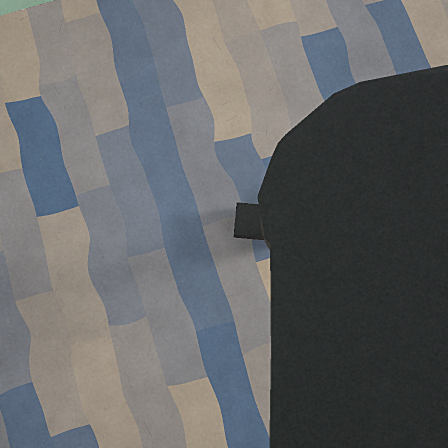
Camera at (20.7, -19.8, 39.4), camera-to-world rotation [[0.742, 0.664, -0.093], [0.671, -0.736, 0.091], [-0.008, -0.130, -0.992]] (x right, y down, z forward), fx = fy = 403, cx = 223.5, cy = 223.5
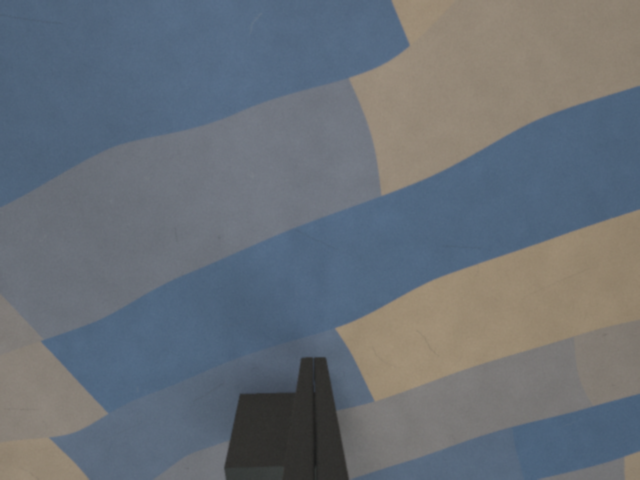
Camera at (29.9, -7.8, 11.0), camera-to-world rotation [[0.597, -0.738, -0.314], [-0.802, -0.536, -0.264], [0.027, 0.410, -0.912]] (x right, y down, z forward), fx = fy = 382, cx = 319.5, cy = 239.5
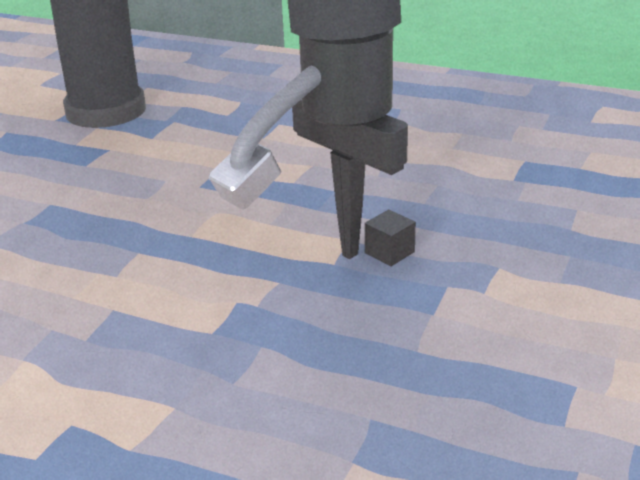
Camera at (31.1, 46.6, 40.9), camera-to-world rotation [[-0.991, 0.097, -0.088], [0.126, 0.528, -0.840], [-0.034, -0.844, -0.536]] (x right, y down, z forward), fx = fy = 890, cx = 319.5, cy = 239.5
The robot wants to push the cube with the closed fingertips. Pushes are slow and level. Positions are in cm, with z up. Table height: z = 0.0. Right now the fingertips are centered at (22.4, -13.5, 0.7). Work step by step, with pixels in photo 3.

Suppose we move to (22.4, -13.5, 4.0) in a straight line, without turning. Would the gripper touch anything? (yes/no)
Path of the gripper's tip: (350, 256) to (349, 221)
Height above the table: 0.7 cm to 4.0 cm
Nothing is in the way.
Answer: no
